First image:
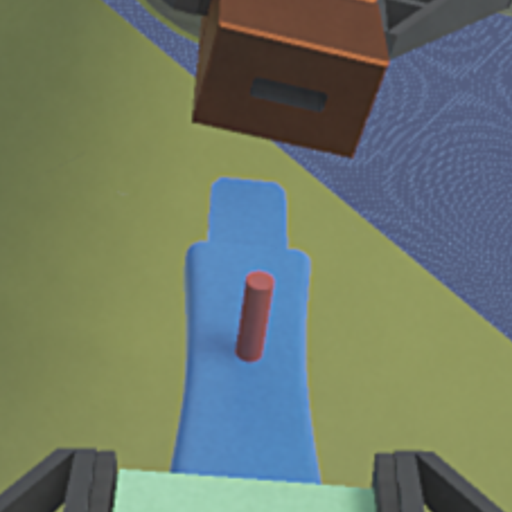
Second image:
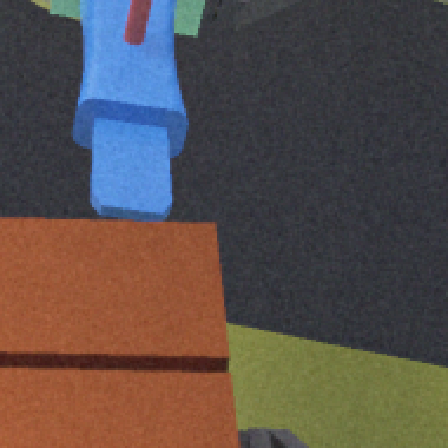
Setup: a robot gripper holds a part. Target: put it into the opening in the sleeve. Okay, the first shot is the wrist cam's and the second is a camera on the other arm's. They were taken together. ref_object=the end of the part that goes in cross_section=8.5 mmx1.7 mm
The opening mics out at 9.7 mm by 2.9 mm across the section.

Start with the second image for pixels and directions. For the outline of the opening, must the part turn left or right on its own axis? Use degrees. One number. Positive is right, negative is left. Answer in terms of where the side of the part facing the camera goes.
-8
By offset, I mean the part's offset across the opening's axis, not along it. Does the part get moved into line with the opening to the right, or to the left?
left
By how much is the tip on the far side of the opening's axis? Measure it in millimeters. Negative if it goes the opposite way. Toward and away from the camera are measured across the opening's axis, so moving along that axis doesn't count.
+4.3
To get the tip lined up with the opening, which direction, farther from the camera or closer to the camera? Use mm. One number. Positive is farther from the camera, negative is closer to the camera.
-4.3
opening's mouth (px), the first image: x=288, y=94
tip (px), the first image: x=248, y=184
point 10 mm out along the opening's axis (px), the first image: x=290, y=137
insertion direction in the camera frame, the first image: [-0.02, -0.57, 0.82]
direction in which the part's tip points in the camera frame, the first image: [-0.02, -0.57, 0.82]
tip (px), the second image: x=131, y=214
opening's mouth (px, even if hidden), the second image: x=90, y=281
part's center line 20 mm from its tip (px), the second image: x=129, y=109
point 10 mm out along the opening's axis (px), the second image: x=92, y=213
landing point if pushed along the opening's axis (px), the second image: x=132, y=316
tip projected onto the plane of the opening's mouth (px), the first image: x=249, y=115
